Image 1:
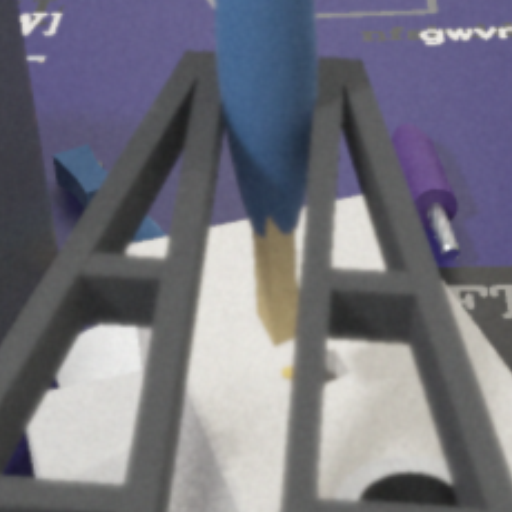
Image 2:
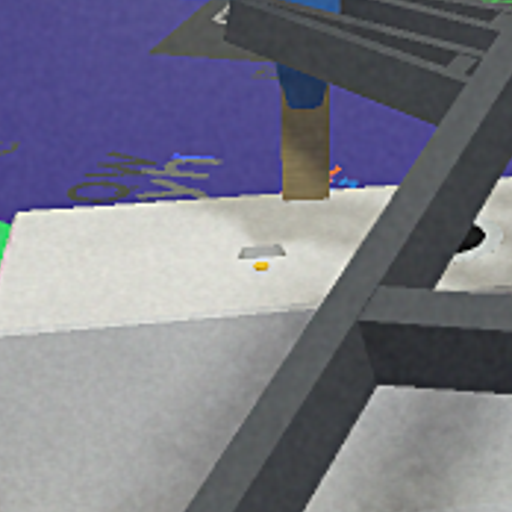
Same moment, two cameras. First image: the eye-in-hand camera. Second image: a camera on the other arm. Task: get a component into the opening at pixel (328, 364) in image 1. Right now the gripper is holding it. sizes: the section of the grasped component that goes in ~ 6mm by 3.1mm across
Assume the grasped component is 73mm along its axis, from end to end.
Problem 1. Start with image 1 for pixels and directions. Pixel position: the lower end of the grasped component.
(278, 328)

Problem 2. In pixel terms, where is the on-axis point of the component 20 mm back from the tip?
(271, 167)

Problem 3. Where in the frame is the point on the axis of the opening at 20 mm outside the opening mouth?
(322, 216)

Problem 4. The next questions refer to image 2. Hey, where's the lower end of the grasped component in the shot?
(305, 195)

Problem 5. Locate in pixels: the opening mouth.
(261, 251)

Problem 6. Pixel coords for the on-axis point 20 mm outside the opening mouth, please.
(253, 117)

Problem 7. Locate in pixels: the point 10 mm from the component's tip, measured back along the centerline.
(305, 125)

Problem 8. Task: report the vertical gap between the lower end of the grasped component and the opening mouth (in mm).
12

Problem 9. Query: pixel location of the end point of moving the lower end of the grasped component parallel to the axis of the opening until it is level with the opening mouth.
(310, 272)

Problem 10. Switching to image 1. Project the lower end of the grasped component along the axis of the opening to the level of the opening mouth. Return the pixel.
(283, 412)

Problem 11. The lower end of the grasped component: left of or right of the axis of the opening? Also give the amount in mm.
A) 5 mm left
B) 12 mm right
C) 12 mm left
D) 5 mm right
A

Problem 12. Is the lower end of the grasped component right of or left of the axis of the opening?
left

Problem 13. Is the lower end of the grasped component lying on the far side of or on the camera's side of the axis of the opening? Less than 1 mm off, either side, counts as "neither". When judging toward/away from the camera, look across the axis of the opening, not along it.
camera's side

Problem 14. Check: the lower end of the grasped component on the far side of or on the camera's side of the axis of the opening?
camera's side

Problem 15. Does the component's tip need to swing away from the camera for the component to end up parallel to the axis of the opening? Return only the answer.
no

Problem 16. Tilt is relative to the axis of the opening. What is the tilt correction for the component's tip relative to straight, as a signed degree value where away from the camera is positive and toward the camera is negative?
-2°

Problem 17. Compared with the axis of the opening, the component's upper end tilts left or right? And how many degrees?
1° right

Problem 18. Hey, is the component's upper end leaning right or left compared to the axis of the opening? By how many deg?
1° right
